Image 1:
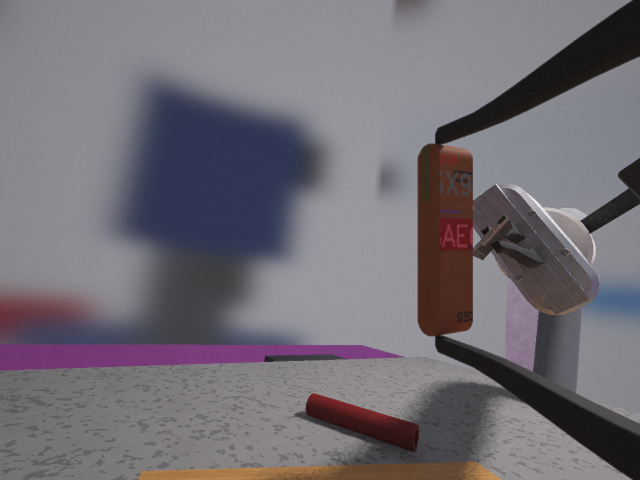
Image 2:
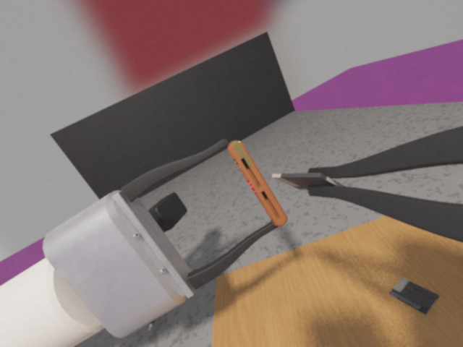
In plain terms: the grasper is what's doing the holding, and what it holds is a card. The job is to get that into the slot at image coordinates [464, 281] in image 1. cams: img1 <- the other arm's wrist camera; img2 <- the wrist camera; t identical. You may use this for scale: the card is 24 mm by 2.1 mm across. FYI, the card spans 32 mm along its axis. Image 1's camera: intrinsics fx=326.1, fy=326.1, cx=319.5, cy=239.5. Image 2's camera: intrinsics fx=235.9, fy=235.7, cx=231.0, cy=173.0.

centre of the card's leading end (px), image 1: (487, 235)
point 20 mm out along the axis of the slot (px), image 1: (497, 279)
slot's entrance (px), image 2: (270, 205)
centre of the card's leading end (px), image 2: (286, 182)
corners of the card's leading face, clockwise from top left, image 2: (272, 173), (299, 186), (299, 189), (271, 177)
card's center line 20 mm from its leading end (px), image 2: (314, 182)
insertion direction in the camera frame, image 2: [-0.06, -0.16, 0.98]
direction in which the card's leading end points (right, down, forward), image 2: [-0.54, 0.02, 0.84]
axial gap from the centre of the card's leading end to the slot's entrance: 0.0317 m
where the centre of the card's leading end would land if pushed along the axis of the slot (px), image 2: (273, 173)
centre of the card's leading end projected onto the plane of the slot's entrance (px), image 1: (438, 234)

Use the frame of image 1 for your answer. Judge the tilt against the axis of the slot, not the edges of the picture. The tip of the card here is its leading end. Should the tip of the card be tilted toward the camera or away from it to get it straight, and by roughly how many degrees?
Away from the camera, 30.3°

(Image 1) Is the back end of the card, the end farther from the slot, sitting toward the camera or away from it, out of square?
Away from it

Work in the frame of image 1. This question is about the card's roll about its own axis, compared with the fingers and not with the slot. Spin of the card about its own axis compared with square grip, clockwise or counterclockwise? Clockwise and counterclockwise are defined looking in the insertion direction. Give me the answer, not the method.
clockwise

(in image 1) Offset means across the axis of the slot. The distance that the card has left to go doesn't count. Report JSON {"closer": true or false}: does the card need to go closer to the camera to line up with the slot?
{"closer": true}

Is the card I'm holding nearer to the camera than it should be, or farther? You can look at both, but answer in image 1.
It's farther than it should be.

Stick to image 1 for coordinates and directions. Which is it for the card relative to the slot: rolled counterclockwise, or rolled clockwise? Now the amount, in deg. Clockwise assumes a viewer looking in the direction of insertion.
36.5° counterclockwise

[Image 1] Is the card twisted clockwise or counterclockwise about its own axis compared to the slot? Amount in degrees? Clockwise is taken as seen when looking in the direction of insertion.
36.5° counterclockwise
